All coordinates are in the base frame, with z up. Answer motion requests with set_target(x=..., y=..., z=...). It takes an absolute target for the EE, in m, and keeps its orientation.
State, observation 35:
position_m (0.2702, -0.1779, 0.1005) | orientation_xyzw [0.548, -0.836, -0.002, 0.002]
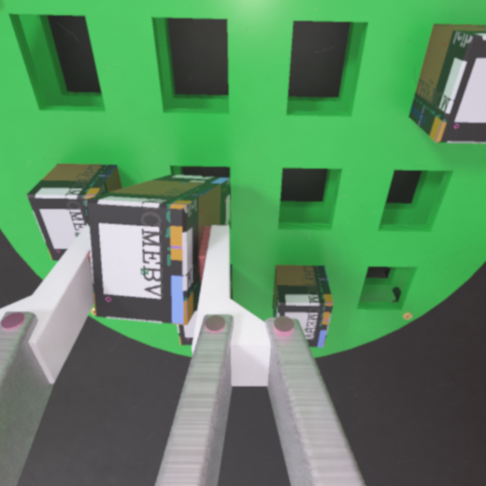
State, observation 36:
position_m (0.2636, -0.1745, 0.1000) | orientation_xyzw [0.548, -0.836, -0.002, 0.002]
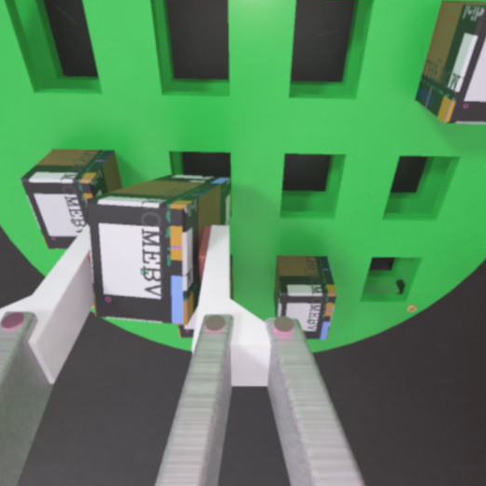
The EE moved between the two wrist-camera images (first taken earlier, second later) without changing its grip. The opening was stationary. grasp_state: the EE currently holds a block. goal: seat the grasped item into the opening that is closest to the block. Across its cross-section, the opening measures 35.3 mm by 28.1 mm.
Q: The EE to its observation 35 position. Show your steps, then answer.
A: Now at (0.2636, -0.1745, 0.1000)
Move by (0.0066, -0.0034, 0.0005)
x: 0.2636 + 0.0066 = 0.2702
y: -0.1745 - 0.0034 = -0.1779
z: 0.1000 + 0.0005 = 0.1005
Answer: set_target(x=0.2702, y=-0.1779, z=0.1005)
